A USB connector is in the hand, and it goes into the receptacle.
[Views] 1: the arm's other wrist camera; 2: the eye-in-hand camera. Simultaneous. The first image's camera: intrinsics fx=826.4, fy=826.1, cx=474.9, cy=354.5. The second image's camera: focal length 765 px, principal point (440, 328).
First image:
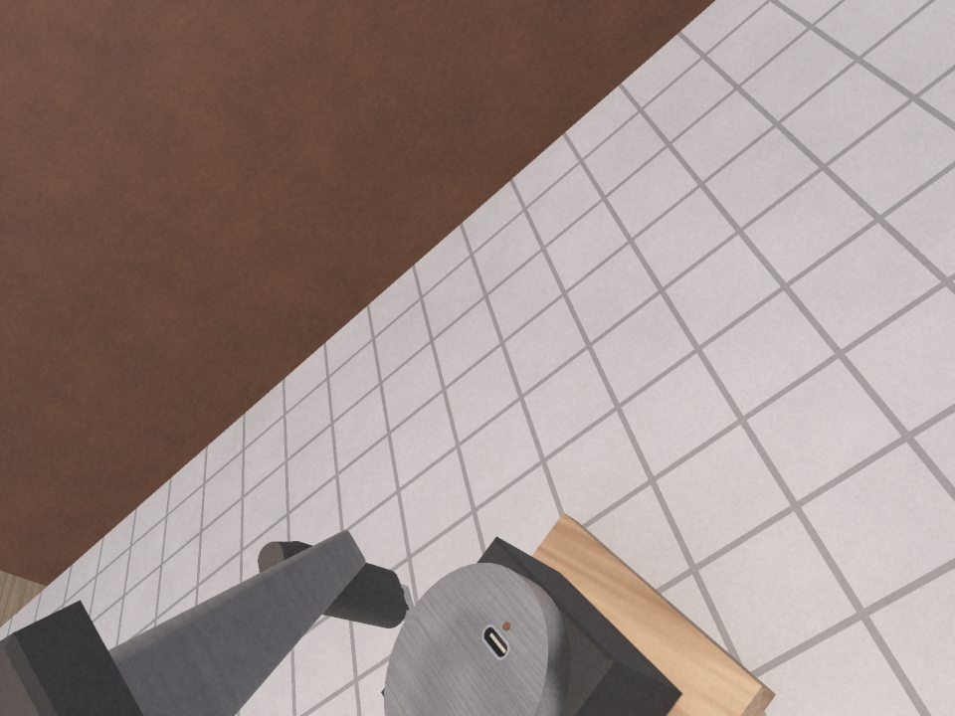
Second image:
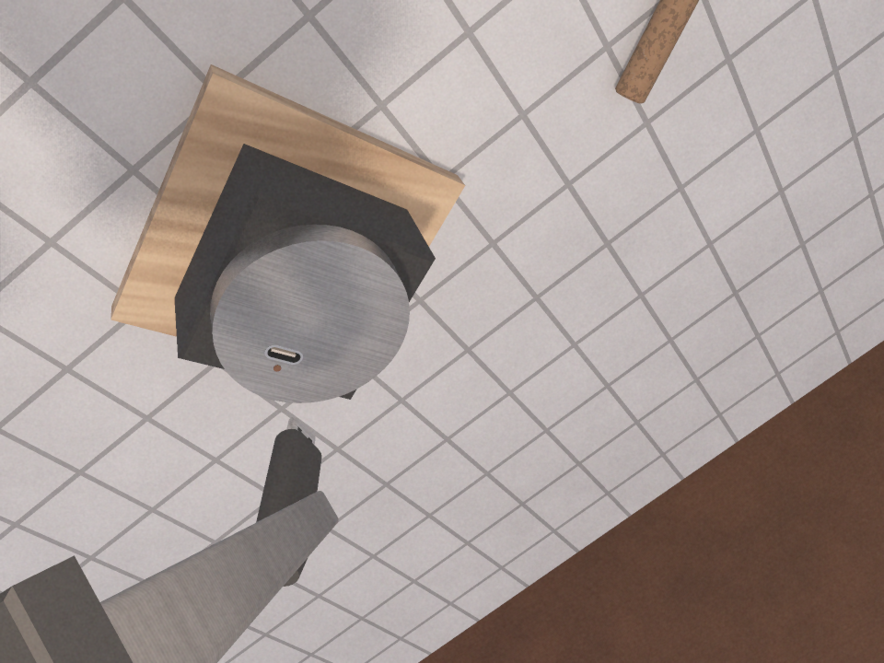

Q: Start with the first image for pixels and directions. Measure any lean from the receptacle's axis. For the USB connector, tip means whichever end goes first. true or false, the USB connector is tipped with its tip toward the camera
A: false
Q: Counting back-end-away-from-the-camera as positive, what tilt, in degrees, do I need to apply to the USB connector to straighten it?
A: 16 degrees
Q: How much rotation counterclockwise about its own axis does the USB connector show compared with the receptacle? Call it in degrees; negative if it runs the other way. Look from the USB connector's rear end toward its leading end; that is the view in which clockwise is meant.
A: -25
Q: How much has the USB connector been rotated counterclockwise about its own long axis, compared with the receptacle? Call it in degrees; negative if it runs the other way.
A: -25
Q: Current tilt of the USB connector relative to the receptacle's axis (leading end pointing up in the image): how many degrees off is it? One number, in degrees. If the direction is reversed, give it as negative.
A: 5
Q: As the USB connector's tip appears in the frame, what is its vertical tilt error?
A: Tip tilted up
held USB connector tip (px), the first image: (408, 603)
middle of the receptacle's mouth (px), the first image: (495, 641)
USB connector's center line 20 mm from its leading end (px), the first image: (352, 589)
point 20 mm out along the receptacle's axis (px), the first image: (437, 615)
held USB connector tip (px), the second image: (302, 428)
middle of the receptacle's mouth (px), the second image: (284, 354)
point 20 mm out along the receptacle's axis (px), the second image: (295, 404)
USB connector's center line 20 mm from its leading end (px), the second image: (291, 486)
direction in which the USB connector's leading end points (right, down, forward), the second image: [-0.05, -0.49, 0.87]
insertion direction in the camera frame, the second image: [-0.30, -0.57, 0.76]
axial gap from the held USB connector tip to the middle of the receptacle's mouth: 28.9 mm
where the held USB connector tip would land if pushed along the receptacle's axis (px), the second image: (284, 354)
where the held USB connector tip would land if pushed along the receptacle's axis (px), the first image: (494, 642)
